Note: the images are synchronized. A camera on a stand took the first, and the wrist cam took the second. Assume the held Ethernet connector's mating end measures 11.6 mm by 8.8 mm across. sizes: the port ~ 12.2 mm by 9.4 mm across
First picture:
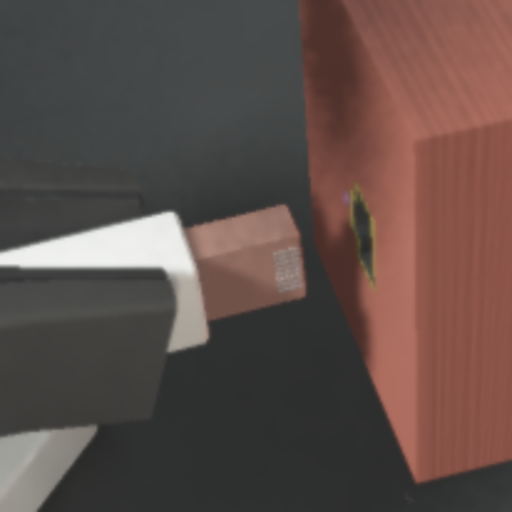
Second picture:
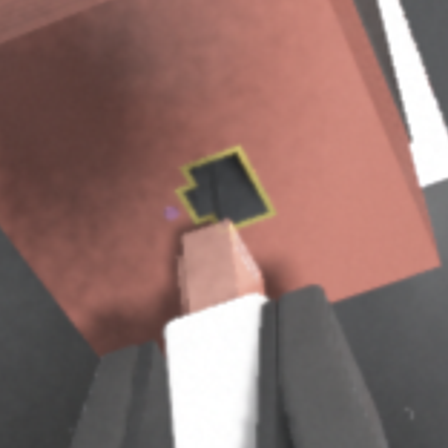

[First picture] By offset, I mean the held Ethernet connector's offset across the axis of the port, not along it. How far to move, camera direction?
3.2 mm toward the camera.
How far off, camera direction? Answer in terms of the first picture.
3.2 mm too far from the camera.
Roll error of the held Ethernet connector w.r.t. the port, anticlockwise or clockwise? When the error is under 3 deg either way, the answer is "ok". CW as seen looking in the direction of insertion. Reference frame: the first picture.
ok
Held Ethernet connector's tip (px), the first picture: (297, 250)
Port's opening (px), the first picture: (365, 237)
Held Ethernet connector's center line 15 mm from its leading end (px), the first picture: (193, 276)
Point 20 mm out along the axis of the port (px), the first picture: (225, 269)
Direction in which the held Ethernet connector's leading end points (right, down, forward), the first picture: [0.96, -0.25, 0.14]
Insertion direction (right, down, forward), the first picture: [0.96, -0.23, 0.16]
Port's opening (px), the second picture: (229, 191)
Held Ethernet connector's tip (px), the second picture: (222, 254)
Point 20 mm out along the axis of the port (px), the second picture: (242, 298)
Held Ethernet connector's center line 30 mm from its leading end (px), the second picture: (244, 434)
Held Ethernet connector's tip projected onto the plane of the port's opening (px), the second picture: (217, 206)
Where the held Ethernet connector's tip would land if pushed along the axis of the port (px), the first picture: (360, 236)
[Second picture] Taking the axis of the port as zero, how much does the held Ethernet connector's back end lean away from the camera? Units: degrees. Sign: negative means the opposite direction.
+2
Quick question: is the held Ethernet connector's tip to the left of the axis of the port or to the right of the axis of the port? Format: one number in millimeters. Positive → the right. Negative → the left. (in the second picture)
-1.9
